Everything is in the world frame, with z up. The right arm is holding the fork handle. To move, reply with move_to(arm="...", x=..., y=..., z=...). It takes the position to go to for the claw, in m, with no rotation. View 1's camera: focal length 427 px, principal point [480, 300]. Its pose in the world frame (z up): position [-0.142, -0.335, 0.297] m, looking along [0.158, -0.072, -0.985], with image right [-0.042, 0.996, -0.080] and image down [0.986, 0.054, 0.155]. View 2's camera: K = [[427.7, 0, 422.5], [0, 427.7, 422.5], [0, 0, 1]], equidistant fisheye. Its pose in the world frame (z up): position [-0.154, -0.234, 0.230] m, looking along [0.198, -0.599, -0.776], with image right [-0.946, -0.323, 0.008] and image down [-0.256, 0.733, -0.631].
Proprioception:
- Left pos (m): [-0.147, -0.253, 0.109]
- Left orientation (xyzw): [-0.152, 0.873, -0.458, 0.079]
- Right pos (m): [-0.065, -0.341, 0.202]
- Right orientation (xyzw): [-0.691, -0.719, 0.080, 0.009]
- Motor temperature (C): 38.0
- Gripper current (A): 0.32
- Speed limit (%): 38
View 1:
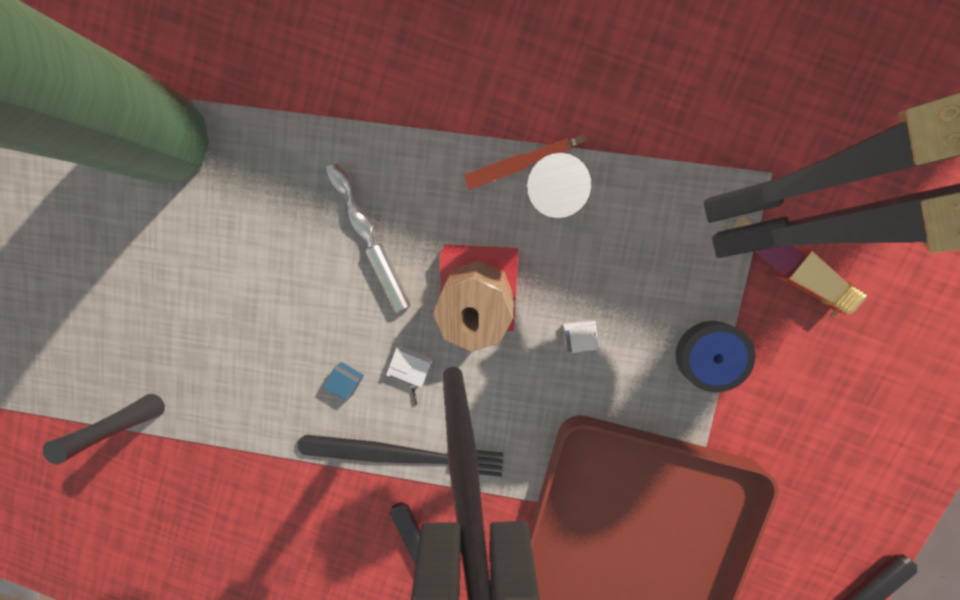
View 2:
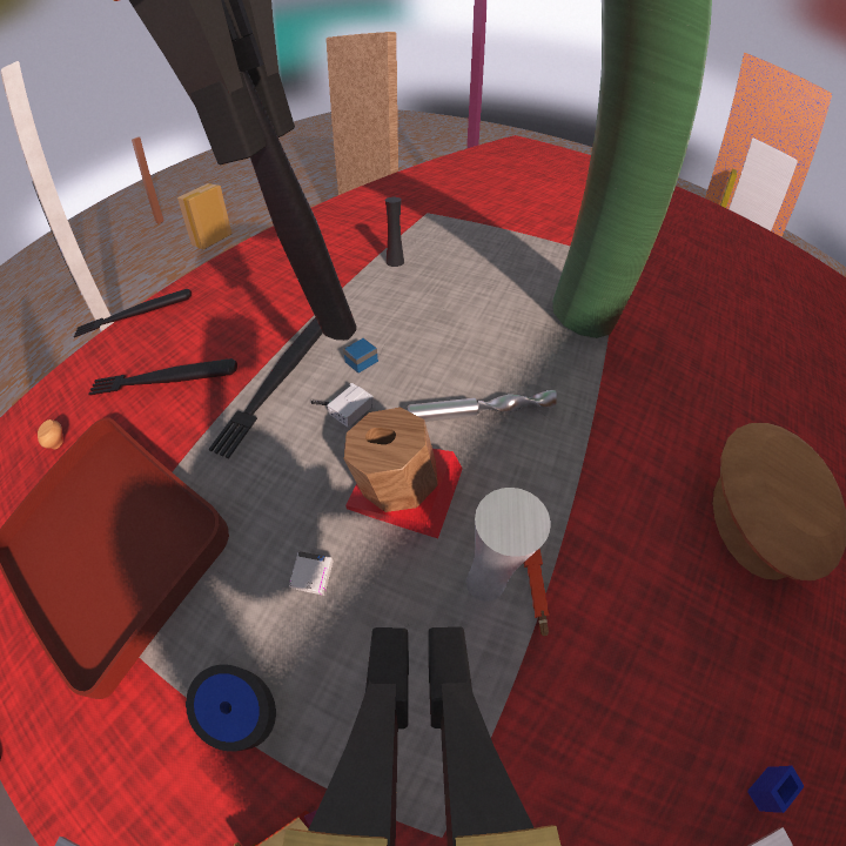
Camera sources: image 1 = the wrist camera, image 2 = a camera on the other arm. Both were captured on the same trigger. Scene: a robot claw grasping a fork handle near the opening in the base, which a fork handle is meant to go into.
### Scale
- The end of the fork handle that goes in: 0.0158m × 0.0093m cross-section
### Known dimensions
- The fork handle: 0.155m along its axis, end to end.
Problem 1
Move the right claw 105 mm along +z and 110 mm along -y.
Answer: move_to(arm="right", x=-0.065, y=-0.451, z=0.307)
